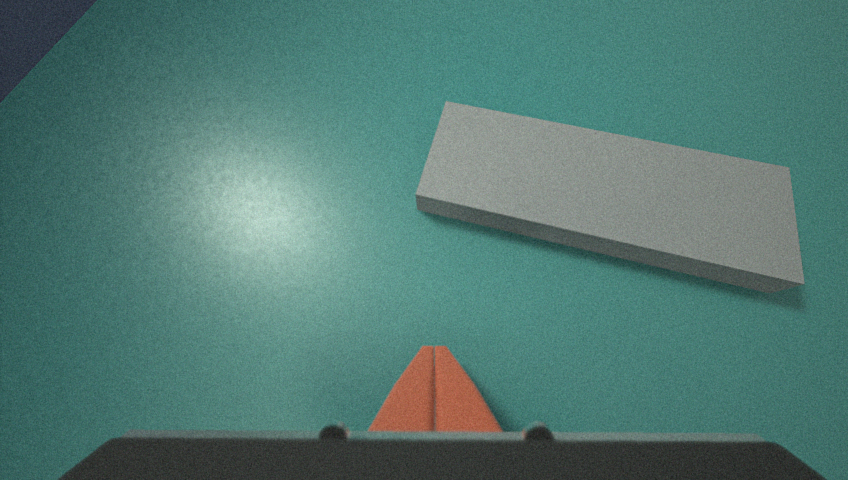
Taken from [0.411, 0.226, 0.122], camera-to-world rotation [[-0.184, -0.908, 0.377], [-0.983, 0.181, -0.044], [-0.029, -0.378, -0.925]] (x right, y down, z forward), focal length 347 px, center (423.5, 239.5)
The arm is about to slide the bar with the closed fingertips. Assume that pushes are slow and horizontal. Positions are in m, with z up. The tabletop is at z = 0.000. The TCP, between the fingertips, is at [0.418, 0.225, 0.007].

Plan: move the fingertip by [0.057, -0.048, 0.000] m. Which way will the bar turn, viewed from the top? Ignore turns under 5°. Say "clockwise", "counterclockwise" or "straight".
clockwise
